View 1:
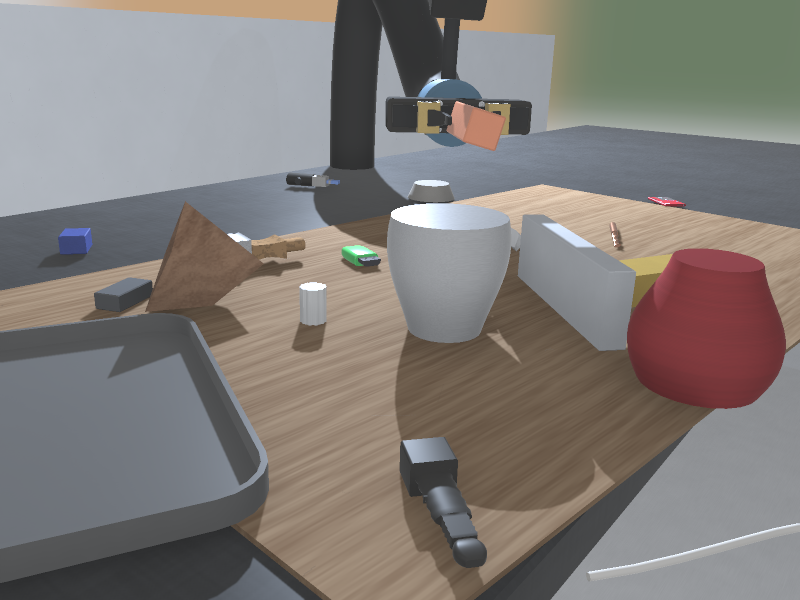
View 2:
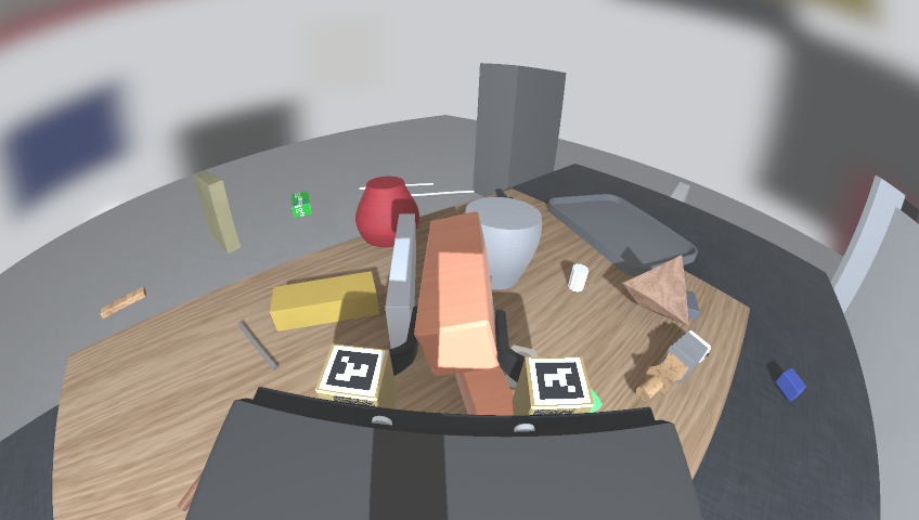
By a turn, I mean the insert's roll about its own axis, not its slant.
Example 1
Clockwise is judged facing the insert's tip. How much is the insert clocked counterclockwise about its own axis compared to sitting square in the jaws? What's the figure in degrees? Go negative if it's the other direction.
-15

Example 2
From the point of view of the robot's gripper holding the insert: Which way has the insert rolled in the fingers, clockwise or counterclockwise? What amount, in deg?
counterclockwise, 15 deg

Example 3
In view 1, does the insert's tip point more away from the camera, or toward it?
toward
